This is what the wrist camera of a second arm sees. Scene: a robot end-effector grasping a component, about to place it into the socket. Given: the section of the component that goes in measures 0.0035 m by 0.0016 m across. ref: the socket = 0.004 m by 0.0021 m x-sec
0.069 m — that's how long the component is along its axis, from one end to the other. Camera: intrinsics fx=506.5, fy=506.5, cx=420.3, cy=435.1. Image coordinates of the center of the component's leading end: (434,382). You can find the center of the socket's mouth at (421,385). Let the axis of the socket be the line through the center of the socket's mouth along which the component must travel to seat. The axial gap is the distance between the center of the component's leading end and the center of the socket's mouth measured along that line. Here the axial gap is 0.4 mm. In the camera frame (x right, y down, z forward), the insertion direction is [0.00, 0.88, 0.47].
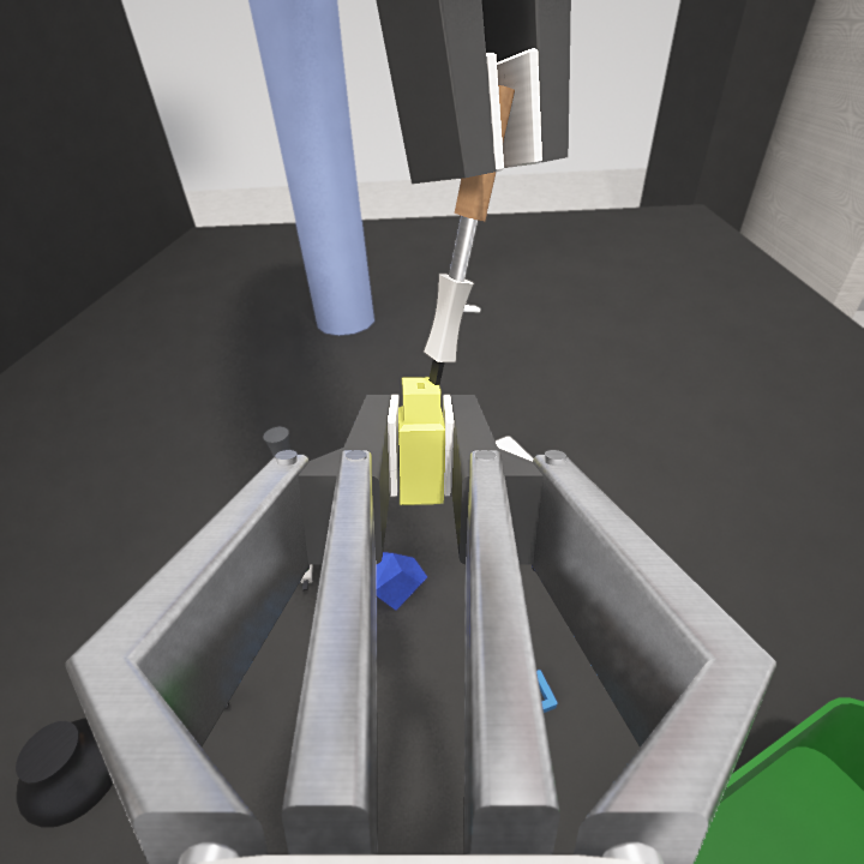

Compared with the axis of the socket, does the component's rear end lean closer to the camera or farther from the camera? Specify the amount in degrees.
0 degrees
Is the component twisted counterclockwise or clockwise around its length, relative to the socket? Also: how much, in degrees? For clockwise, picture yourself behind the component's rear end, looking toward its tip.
Hard to tell from this view: somewhere between 10 degrees clockwise and 34 degrees counterclockwise. A closer look or another angle would help.
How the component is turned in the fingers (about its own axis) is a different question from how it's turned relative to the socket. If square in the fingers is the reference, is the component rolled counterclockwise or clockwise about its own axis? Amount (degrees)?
Hard to tell from this view: probably between 28 degrees clockwise and 16 degrees counterclockwise. A closer look or another angle would help.
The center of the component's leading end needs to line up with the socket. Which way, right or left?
Left
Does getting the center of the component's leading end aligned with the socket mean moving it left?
Yes
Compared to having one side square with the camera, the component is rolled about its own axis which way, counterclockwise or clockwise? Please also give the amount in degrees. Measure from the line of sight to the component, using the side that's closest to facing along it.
Hard to tell from this view: probably between 3 degrees clockwise and 41 degrees counterclockwise. I'd look again from closer, or from another side.
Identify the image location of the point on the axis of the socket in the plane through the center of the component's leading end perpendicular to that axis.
(421,384)
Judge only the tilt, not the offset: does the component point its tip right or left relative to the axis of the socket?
Left
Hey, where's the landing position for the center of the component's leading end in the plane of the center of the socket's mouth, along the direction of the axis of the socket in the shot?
(434,384)
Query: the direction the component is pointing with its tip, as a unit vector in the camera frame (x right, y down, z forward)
[-0.18, 0.87, 0.47]
